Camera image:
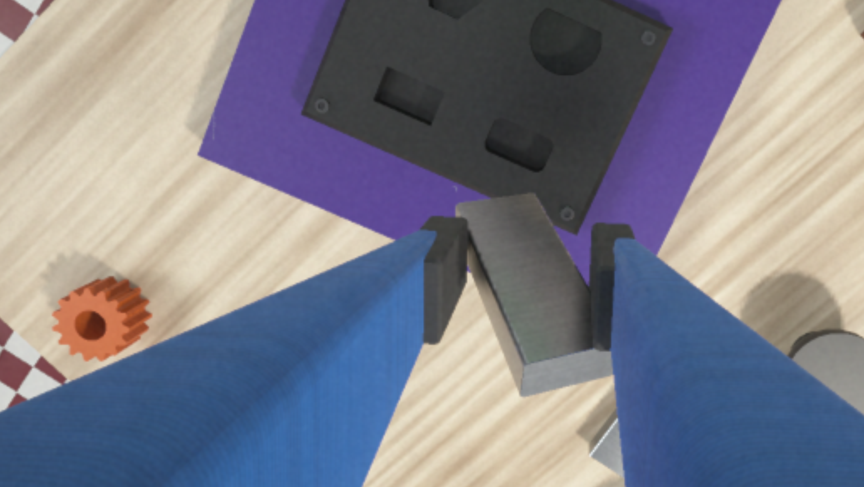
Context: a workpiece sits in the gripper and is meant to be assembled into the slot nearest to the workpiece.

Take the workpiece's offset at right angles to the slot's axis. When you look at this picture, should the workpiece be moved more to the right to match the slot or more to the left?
left
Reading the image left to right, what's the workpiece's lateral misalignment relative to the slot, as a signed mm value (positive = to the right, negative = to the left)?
+1.2 mm
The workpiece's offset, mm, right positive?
1.2 mm
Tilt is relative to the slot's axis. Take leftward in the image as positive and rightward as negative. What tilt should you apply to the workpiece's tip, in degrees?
-22°
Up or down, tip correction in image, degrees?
Down 26°
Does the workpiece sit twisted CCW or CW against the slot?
It sits twisted 22° CCW.
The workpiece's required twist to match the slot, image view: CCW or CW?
CW
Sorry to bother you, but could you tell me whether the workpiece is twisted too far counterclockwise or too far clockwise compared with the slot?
Counterclockwise
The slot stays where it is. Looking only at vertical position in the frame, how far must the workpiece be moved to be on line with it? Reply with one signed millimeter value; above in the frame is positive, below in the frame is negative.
+2.5 mm
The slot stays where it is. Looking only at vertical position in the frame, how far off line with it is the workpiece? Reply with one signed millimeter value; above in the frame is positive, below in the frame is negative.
-2.5 mm
